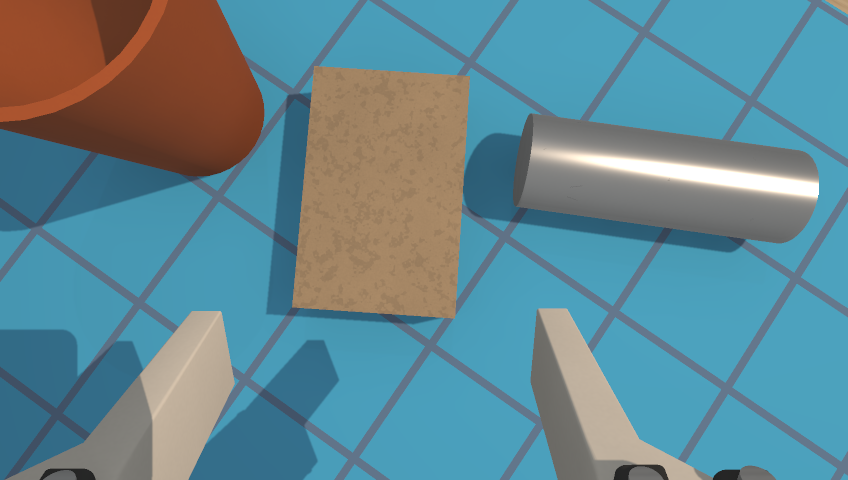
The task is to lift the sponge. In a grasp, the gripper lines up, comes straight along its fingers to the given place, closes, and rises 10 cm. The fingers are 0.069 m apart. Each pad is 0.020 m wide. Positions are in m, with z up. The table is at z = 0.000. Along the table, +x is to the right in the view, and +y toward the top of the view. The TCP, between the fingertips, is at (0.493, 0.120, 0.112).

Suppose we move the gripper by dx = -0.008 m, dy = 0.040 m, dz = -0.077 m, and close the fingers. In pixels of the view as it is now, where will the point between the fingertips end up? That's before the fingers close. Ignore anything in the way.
(376, 219)

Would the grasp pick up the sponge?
No.
